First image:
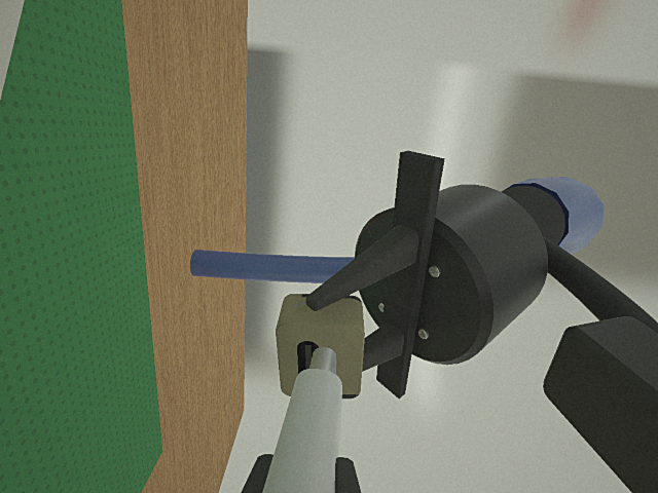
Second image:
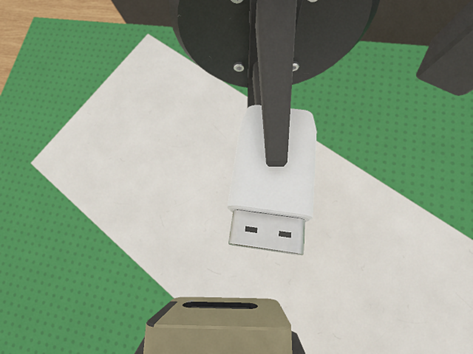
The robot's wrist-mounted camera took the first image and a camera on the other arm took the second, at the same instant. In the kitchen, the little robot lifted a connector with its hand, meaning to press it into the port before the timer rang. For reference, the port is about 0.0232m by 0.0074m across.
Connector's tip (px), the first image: x=324, y=379
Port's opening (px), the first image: x=308, y=365
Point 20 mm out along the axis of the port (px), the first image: x=302, y=418
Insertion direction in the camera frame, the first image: [0.04, -0.48, 0.88]
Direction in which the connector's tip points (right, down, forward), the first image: [0.12, -0.36, 0.93]
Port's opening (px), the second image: x=220, y=305
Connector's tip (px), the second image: x=265, y=249
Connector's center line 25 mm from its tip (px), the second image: x=273, y=172
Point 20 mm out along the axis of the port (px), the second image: x=221, y=238
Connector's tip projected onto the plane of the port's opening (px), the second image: x=266, y=312
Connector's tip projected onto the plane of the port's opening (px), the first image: x=327, y=337
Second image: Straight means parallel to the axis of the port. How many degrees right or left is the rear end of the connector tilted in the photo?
7° right.
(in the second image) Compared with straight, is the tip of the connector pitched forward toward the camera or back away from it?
The tip is pitched forward toward the camera.
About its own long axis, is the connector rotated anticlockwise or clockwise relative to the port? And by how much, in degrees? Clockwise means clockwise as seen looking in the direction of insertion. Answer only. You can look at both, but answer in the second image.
0°
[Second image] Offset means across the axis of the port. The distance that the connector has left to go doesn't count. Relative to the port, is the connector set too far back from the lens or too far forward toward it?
Too far forward toward the lens, 6.5 mm.
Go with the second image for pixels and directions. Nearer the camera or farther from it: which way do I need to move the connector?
Farther from it.
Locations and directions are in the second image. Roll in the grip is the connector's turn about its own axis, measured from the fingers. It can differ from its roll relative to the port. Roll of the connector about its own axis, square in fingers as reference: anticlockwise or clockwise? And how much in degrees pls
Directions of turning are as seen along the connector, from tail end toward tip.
0°
